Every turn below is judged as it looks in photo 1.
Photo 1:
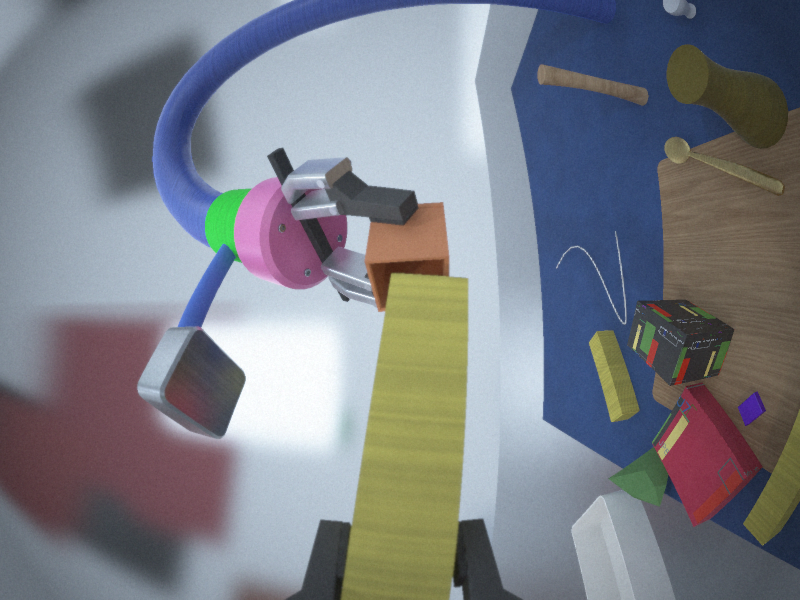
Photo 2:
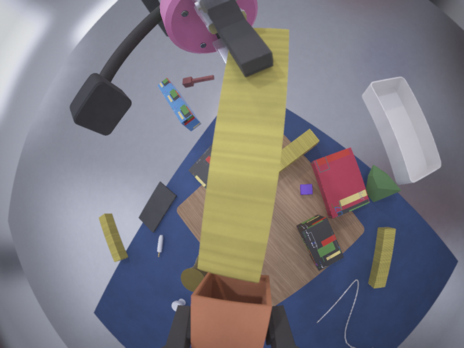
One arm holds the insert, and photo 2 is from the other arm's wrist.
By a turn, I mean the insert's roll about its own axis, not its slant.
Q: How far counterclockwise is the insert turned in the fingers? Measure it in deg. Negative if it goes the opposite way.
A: 3
